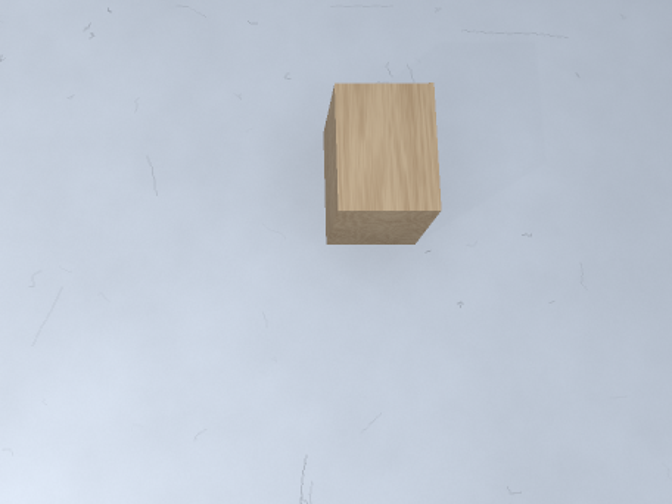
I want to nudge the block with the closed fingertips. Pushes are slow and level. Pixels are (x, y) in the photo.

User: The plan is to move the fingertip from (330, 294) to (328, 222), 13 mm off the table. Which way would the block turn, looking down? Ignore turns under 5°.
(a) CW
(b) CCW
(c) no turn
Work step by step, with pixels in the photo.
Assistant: In the photo, it goes mostly up.
The center of mass is at (377, 168). Projected to the push's height, it's at (372, 179).
The push's line passes left of the center of mass.
Pushing up, left of the center of mass, turns it clockwise.
Answer: a
